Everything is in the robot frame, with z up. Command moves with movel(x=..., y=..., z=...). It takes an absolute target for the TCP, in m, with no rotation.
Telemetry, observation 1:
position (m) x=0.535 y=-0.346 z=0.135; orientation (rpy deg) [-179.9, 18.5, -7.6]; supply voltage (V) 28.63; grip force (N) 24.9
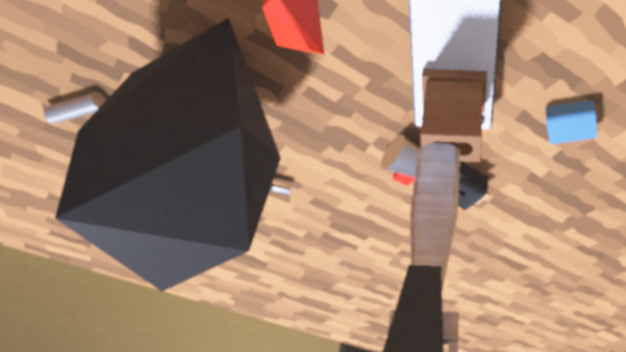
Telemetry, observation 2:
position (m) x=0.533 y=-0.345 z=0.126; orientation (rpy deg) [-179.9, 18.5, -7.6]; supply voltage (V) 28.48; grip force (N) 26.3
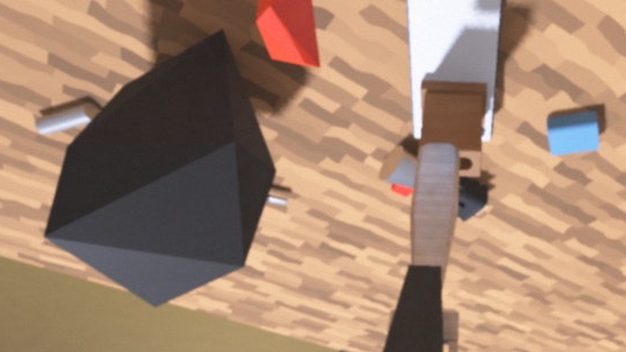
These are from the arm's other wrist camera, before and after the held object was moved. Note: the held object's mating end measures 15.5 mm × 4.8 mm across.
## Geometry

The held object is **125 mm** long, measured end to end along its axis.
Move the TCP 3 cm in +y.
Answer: movel(x=0.533, y=-0.315, z=0.126)
